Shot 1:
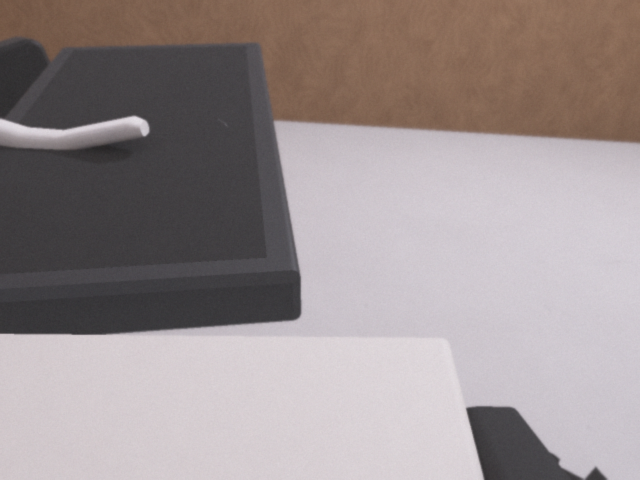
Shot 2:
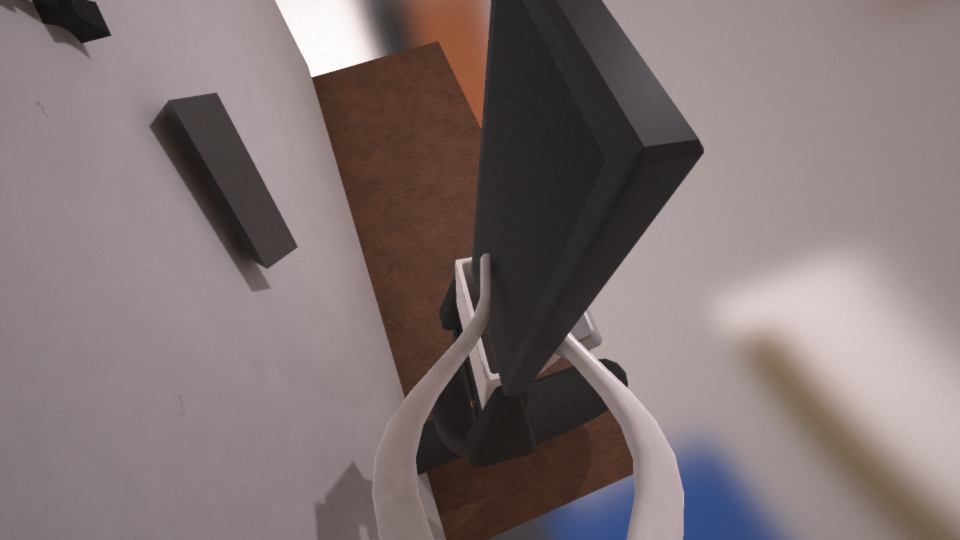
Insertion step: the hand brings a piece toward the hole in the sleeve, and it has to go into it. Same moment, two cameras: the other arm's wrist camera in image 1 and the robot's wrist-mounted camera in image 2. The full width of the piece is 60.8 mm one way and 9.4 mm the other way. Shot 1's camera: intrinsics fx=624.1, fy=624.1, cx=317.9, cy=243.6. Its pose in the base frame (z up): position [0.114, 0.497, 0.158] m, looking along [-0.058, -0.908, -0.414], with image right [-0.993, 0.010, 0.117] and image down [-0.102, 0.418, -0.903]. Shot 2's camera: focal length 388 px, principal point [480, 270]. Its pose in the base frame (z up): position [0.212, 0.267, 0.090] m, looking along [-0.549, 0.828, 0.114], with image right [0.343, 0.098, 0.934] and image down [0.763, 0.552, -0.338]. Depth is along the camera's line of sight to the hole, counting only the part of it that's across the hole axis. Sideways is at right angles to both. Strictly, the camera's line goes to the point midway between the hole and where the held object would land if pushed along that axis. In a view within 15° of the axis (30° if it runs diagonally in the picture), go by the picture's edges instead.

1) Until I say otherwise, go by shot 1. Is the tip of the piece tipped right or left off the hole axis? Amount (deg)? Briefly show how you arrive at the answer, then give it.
Tip at [88, 316]
50 mm back along its center line: [132, 165]
If it were straight, that would be at [164, 165]
The difference has a component of 29.3 px left
At about 4.98 px/mm, that's 29.3 / 4.98 = 5.9 mm
Its tail end leans asin(5.9 / 50) = 7° that way, so its tip points right
=> 7° right

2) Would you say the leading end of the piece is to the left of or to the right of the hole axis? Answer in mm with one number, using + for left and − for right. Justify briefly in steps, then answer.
Tip at [88, 316], hole at [172, 383]
Gap along the axis ≈ 12.1 mm
Pushed straight in, it lands at [57, 377]
Its miss has a component of 109.6 px left
Scale that way ≈ 8.18 px/mm
Offset = 109.6 / 8.18 = 13.4 mm
=> 13.4

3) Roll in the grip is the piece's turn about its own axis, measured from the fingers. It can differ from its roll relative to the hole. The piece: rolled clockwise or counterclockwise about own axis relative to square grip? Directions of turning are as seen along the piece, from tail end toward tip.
counterclockwise
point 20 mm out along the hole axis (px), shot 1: [199, 289]
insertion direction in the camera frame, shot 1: [-0.01, 0.53, -0.85]
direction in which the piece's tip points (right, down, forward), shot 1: [0.12, 0.53, -0.84]
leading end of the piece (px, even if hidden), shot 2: [496, 324]
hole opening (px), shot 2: [485, 311]
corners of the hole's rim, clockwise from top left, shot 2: [461, 263], [480, 259], [514, 368], [491, 374]
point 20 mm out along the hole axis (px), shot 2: [487, 288]
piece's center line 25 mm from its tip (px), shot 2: [502, 300]
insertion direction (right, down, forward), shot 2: [-0.03, 0.59, 0.81]
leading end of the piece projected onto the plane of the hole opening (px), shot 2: [494, 337]

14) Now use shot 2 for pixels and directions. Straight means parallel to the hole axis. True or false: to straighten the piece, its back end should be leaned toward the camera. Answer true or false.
false

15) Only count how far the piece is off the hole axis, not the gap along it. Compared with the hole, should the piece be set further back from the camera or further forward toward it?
Further back

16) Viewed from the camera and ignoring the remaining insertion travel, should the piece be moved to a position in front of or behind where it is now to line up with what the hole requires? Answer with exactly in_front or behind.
behind

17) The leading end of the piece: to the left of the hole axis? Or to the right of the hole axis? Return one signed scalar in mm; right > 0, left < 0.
5.6

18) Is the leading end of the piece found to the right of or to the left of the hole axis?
right
